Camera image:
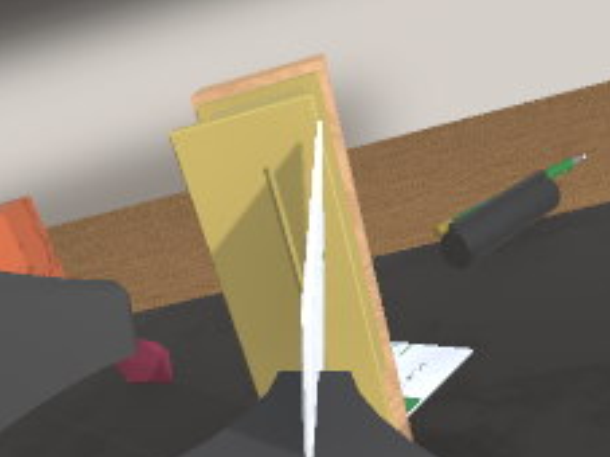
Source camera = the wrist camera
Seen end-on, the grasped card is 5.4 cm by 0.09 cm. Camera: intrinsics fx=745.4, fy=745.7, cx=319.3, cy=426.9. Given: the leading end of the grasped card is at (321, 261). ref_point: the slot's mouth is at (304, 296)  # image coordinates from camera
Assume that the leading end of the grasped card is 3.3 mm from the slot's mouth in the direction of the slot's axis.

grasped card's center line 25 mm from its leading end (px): (319, 312)
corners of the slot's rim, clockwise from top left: (263, 171), (272, 168), (338, 402), (331, 404)
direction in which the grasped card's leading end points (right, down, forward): [0.02, -0.55, 0.84]
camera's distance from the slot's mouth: 16.2 cm
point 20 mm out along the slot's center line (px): (300, 334)
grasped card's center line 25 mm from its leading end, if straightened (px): (318, 307)
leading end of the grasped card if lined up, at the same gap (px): (303, 302)
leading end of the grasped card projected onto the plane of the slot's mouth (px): (321, 255)
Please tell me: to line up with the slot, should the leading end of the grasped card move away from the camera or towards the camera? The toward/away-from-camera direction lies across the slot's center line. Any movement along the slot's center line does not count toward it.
away
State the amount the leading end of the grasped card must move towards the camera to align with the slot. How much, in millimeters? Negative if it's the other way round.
-9.2
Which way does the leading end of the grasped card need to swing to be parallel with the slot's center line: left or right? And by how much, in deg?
0°
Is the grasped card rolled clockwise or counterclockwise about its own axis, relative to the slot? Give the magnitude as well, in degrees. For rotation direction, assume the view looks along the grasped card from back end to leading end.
14° clockwise
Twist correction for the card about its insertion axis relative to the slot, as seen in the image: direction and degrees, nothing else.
counterclockwise 14°
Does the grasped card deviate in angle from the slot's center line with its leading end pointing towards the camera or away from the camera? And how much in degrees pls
2° towards
